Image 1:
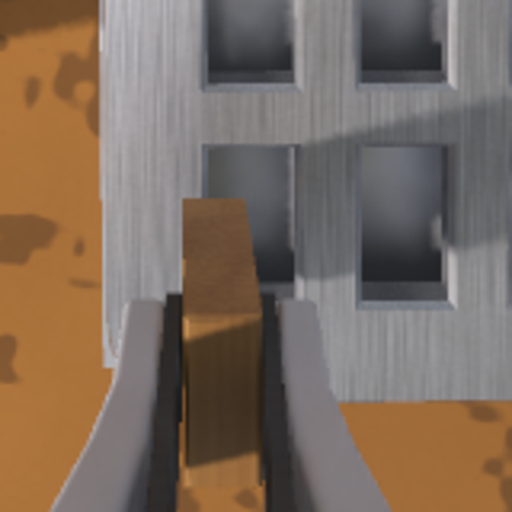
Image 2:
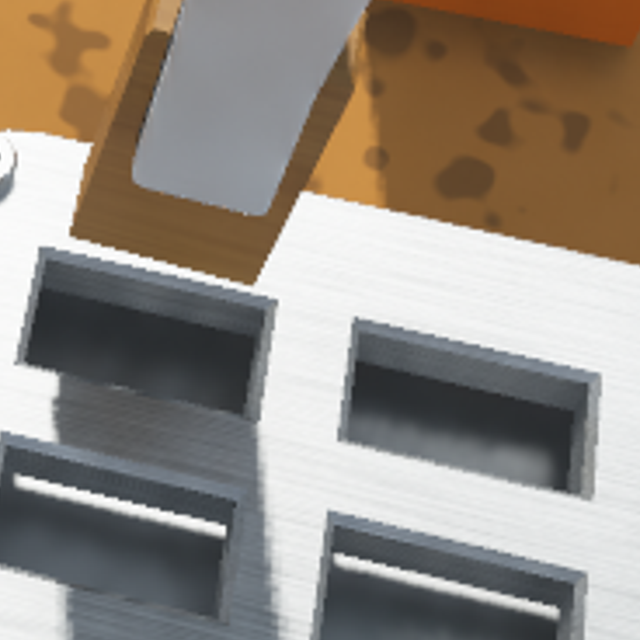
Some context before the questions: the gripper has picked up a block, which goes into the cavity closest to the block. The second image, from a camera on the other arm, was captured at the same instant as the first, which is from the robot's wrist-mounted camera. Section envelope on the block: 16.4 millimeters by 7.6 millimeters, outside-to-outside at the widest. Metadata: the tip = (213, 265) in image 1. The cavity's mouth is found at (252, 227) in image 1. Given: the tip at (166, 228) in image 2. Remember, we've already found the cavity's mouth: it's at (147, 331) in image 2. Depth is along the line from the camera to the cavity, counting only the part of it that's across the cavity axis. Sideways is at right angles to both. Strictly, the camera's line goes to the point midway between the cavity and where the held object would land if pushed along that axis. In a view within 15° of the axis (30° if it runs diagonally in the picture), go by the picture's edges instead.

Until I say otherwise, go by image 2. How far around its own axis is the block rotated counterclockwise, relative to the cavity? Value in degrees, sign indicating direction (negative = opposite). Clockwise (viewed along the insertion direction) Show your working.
Across its tip, its midline runs from (80, 205) to (252, 251)
Matched to the cavity, that would run from (80, 205) to (252, 251)
So it's rolled about 0°
=> 0
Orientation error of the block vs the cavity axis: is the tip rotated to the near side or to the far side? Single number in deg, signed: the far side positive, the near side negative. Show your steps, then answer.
Tip at (166, 228)
10 mm back along its center line: (191, 172)
If it were straight, that would be at (183, 167)
The difference has a component of 2.8 px to the near side
At about 9.67 px/mm, that's 2.8 / 9.67 = 0.3 mm
Its rear end leans asin(0.3 / 10) = 2° that way, so its tip points to the far side
=> +2
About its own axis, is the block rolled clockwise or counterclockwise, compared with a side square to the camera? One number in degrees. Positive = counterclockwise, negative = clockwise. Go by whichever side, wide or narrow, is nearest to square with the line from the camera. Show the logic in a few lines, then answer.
Across its tip, its midline runs from (80, 205) to (252, 251)
Square to the camera, that would run from (84, 192) to (248, 265)
So it's rolled about 11° counterclockwise
=> +11
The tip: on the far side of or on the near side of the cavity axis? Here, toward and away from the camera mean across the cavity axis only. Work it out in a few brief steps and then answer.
Image 2: tip at (166, 228), cavity at (147, 331)
Image 1: tip at (213, 265), cavity at (252, 227)
Let g be the gap along the axis, d the offset away from image 2's camera, and s the offset to the right in image 2
s ≈ -0.9 mm
In image 2 it looks 9.2 mm out along the axis: 0.51 g + 0.86 d = 9.2
In image 1 it looks -5.0 mm across the axis (right is positive): -0.99 d + 0.13 s = -5.0
Solving: g = 9.7 mm, d = 4.9 mm
=> Far side
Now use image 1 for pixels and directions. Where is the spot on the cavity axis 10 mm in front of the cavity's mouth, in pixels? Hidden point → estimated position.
(254, 263)
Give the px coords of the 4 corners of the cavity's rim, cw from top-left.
(207, 150), (296, 149), (297, 304), (209, 305)
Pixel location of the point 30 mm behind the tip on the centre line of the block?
(222, 383)
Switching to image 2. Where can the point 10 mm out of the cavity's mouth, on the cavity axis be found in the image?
(163, 274)
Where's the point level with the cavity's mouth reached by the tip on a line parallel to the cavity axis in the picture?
(150, 284)
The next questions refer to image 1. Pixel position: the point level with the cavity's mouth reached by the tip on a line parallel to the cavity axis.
(213, 231)
